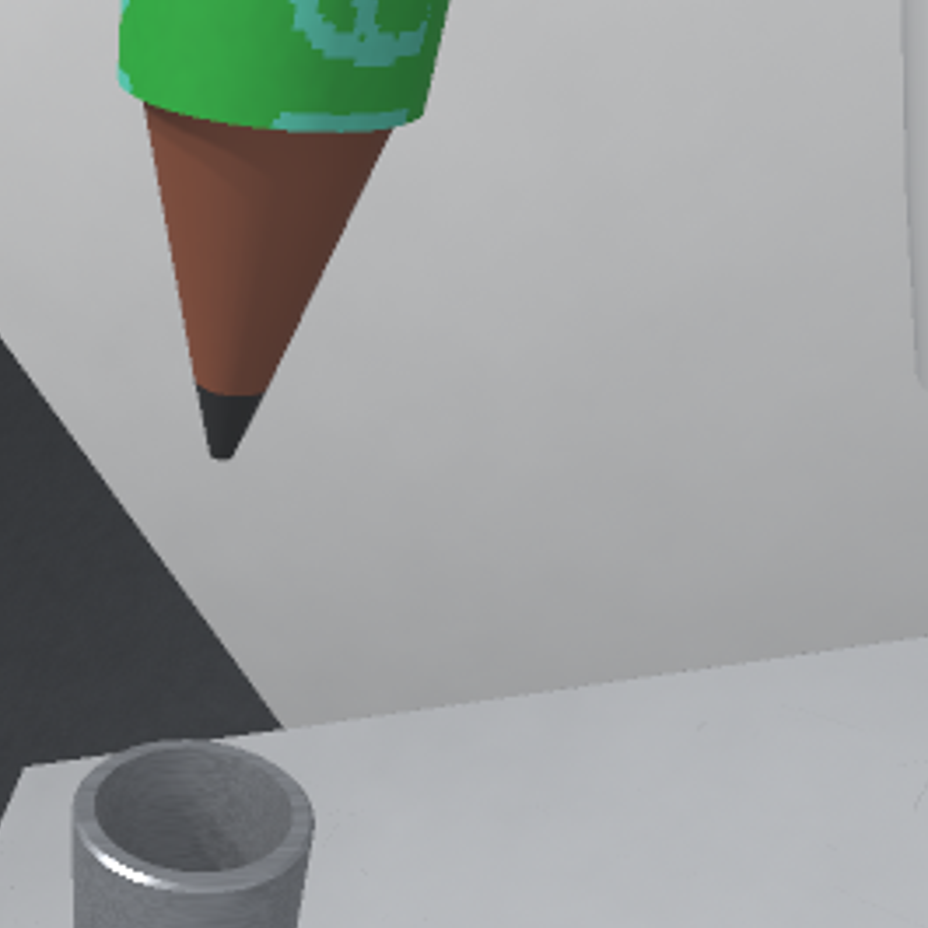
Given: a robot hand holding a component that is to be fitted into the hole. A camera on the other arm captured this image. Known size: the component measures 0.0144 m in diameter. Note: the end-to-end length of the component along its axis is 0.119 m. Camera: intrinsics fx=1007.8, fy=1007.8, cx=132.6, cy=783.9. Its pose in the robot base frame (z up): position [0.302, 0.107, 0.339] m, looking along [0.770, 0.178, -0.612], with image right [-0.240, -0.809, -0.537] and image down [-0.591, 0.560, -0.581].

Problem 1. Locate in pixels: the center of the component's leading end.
(221, 454)

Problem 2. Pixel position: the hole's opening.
(193, 805)

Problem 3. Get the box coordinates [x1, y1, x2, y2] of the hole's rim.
[94, 748, 292, 872]

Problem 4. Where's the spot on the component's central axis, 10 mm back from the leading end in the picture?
(245, 277)

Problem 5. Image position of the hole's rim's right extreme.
(293, 813)

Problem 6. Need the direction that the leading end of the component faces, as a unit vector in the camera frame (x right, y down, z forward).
[-0.06, 0.70, 0.71]

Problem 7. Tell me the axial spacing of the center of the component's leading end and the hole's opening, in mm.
26.8

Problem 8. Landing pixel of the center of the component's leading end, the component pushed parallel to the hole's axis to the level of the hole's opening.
(193, 805)

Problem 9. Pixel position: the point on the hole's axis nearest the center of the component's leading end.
(221, 454)

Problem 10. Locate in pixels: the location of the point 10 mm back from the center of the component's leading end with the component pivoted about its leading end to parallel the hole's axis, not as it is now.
(236, 269)

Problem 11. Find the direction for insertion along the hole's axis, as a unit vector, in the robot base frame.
[0.00, 0.58, -0.82]

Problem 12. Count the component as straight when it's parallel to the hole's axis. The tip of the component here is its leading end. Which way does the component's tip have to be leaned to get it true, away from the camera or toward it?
Toward

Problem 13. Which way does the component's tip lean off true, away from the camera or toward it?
Away

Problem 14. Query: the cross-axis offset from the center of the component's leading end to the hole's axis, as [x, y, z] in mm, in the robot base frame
[0.0, 0.0, 0.0]

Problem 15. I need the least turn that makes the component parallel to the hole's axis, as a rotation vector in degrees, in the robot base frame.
[0, 7, 5]

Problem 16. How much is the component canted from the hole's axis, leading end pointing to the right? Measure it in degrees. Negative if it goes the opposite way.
-3

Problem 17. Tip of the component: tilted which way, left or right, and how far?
3° to the left

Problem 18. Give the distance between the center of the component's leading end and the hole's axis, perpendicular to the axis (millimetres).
0.0
